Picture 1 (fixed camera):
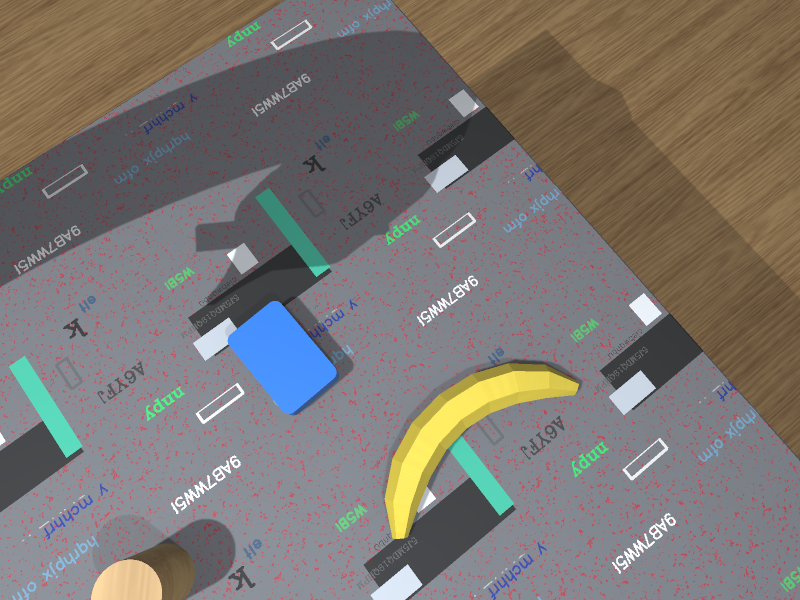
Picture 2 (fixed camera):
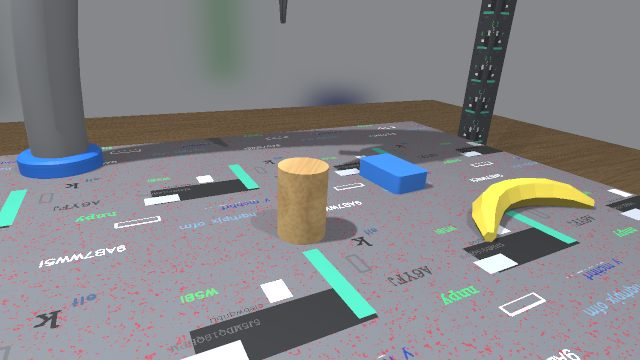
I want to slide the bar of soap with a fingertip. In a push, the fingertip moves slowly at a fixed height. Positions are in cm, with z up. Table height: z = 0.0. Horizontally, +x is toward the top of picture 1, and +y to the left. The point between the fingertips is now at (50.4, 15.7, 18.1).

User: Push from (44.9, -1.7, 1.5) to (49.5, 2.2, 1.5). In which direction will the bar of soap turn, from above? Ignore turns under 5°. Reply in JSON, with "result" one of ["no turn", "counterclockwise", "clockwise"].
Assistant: {"result": "clockwise"}
